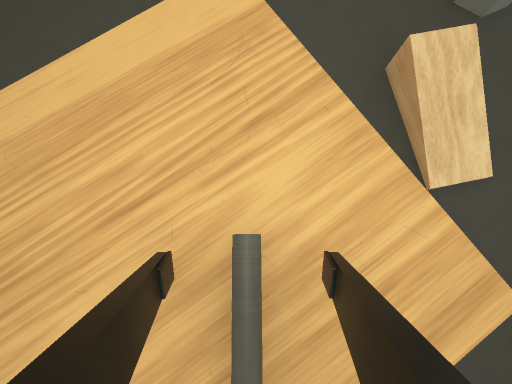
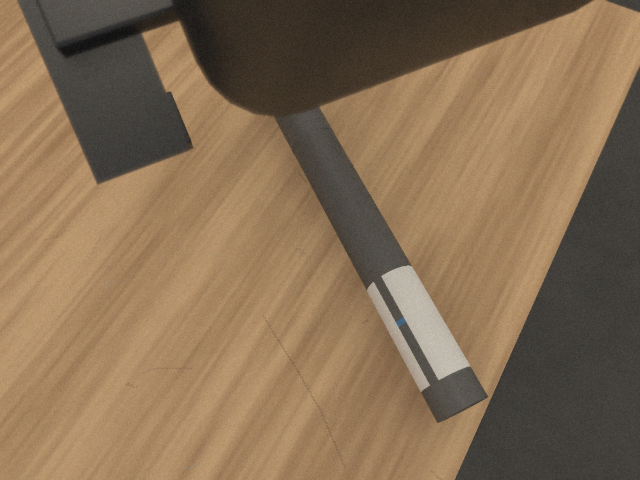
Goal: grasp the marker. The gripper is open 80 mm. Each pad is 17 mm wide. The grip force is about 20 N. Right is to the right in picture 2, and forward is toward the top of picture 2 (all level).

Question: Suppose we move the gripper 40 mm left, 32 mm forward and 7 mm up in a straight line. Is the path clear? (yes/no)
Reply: yes
